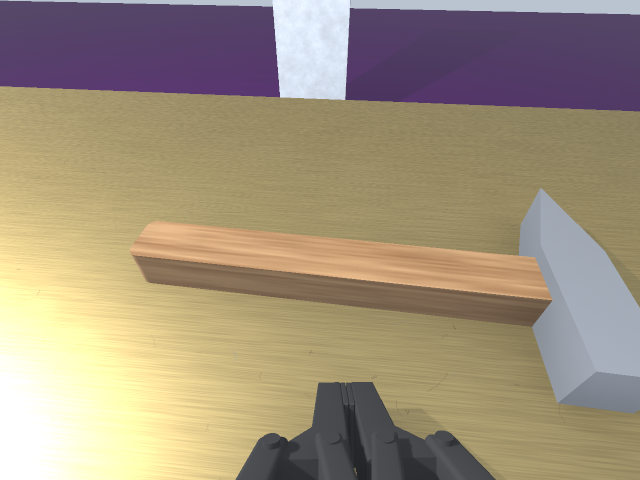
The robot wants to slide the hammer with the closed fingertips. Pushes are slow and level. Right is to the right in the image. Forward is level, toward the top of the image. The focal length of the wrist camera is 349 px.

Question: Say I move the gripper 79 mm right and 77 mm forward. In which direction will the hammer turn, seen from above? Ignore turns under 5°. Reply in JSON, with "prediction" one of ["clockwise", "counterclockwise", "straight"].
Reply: {"prediction": "clockwise"}

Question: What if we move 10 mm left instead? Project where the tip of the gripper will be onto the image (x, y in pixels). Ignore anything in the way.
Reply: (318, 411)

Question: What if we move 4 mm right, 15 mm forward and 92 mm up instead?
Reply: (386, 170)

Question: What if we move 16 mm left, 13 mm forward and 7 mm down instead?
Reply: (304, 383)
